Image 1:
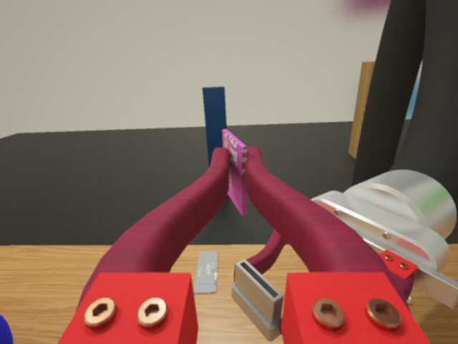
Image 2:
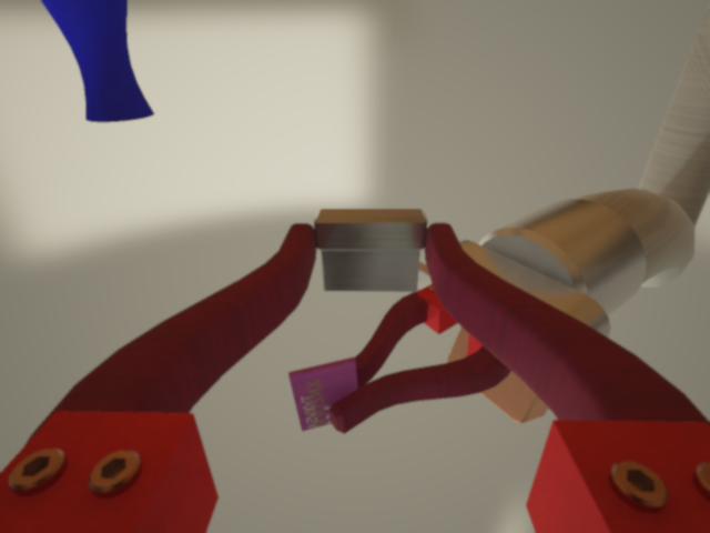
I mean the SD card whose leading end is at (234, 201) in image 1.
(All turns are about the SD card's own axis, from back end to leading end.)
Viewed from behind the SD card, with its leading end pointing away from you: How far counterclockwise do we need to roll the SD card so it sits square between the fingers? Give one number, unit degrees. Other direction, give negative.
-20
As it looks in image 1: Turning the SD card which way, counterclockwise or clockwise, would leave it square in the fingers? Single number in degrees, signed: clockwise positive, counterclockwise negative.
+20
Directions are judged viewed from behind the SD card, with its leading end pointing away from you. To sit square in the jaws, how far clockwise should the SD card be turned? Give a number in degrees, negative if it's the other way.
+20
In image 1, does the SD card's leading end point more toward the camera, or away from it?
Away
